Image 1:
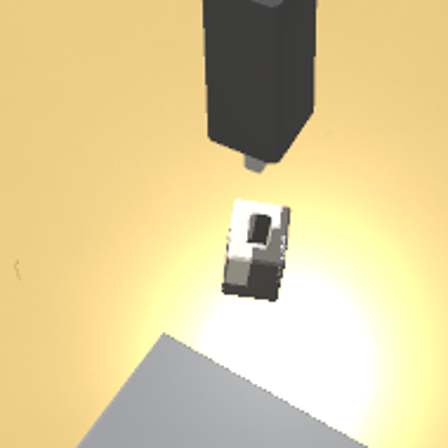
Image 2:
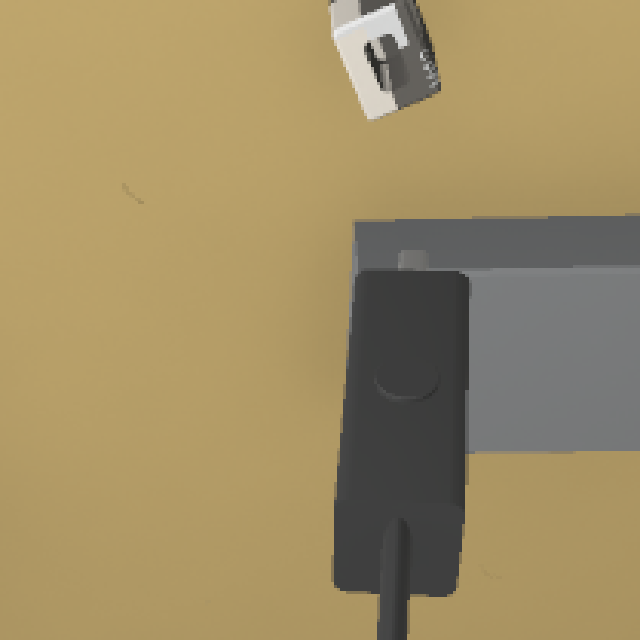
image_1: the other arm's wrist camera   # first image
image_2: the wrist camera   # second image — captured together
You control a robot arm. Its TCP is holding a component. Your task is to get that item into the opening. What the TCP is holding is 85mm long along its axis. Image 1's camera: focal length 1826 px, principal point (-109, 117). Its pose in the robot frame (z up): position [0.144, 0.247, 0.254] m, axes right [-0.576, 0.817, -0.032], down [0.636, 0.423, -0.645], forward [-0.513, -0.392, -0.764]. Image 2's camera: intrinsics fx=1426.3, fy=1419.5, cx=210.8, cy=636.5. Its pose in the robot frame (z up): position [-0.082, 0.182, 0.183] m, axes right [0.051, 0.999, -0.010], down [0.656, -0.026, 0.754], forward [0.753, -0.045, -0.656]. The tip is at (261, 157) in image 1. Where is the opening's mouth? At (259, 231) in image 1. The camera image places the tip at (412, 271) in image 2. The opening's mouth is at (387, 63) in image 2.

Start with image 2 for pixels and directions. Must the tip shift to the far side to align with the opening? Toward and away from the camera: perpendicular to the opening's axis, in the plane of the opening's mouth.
No

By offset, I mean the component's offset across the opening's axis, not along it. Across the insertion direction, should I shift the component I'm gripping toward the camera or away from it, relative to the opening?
I should shift it toward the camera.

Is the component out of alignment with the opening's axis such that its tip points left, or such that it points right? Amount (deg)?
7 deg right

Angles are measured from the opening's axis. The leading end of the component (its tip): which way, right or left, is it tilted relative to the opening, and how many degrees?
Right, 7°

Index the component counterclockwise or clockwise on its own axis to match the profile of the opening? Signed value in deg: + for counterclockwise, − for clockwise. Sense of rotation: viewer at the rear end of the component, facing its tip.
23

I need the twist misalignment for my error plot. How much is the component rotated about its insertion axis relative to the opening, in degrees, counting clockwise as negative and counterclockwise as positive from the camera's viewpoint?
-23°

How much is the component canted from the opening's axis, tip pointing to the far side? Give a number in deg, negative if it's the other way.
-2

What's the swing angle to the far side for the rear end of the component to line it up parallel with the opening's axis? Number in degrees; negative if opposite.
-2
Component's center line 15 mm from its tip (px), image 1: (260, 80)
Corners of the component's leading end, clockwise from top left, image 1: (262, 140), (279, 147), (260, 175), (242, 168)
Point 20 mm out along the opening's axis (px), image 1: (278, 142)
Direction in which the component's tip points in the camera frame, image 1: [0.16, 0.65, 0.74]
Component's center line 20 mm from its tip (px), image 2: (404, 418)
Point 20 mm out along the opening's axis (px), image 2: (403, 168)
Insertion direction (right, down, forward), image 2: [0.01, -0.75, 0.66]
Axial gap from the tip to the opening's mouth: 25.2 mm
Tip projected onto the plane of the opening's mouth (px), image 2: (392, 133)
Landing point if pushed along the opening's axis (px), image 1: (239, 270)
